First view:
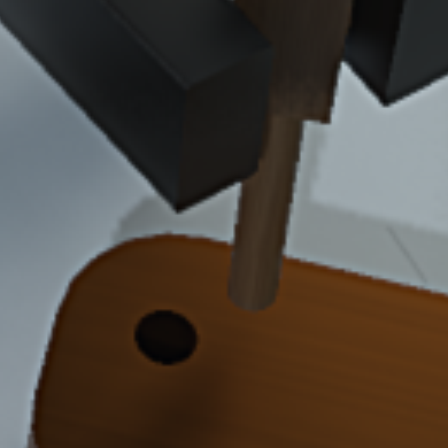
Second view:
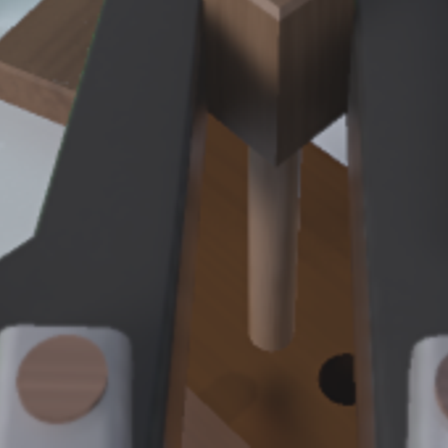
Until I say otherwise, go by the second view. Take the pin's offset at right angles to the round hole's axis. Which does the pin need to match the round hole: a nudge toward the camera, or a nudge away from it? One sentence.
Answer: It needs a nudge toward the camera.
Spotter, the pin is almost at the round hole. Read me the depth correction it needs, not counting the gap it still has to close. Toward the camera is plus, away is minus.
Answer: +1.9 mm
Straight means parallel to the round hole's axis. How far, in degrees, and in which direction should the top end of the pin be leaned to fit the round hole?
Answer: 3° to the left
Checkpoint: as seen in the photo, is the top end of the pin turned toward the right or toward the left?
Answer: right
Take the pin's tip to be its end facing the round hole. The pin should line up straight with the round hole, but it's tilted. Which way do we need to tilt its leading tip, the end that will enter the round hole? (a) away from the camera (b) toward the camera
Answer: b
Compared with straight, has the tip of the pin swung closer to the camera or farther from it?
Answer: farther
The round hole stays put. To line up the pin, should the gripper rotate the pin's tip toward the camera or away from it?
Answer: Rotate the tip 3° toward the camera.
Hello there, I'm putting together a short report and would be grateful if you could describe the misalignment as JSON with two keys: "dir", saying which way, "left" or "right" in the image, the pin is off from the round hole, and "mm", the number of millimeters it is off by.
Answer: {"dir": "left", "mm": 6.6}
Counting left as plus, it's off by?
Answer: 6.6 mm
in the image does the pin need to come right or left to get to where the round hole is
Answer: right
